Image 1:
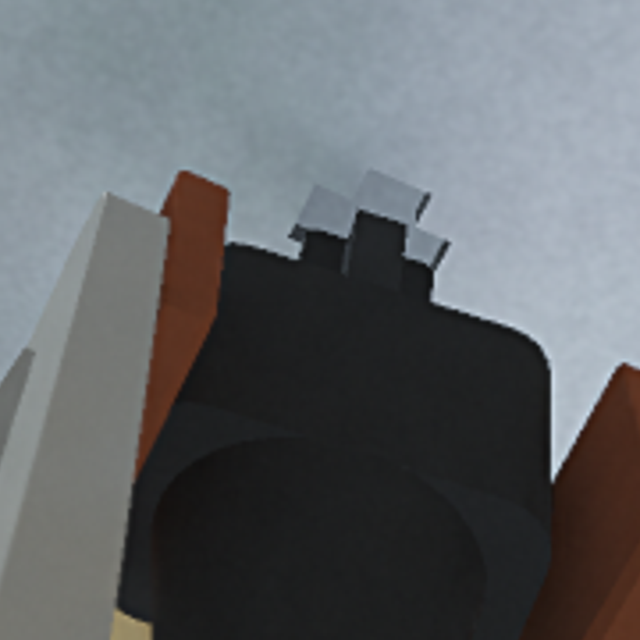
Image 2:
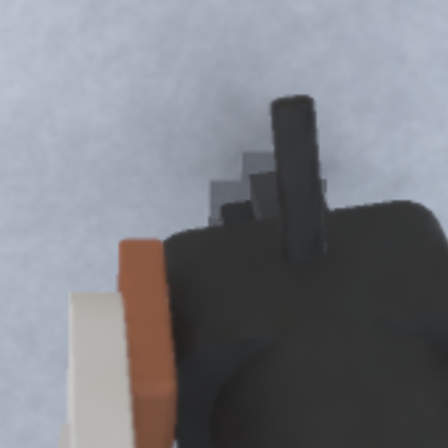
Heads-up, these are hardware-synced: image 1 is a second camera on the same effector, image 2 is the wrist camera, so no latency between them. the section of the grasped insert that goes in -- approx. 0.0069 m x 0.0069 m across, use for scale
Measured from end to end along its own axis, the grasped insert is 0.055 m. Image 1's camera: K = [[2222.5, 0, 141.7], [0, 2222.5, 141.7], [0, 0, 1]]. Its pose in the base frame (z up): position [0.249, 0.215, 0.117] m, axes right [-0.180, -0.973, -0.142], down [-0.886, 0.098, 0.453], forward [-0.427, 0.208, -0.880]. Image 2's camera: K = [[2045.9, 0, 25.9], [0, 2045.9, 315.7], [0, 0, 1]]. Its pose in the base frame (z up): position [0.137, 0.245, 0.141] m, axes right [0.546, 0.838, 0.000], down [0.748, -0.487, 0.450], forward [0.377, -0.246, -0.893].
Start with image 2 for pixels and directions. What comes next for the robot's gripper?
Roll the grasped insert 7° clockwise, as seen from its rear end. Then push it straight in.

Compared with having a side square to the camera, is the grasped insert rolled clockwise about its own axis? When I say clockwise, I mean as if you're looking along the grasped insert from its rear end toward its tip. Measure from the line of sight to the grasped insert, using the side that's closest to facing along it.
Yes

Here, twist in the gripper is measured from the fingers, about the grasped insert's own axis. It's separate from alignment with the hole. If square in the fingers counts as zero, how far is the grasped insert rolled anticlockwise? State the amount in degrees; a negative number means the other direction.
8
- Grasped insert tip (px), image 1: (364, 264)
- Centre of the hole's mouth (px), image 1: (369, 240)
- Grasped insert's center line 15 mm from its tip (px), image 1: (340, 417)
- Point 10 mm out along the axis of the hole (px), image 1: (358, 340)
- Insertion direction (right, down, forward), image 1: [0.14, -0.45, 0.88]
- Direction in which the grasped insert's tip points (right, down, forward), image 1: [0.16, -0.42, 0.89]
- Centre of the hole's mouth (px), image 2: (267, 204)
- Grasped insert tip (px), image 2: (270, 212)
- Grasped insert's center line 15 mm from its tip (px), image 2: (305, 319)
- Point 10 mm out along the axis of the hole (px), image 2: (283, 268)
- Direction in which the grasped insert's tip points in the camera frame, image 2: [-0.03, -0.47, 0.88]
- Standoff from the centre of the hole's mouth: 2 mm
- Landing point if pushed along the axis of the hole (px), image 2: (267, 200)
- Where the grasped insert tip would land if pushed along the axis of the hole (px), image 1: (366, 244)

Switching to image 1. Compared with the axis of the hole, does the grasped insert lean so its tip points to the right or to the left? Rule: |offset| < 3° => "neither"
neither
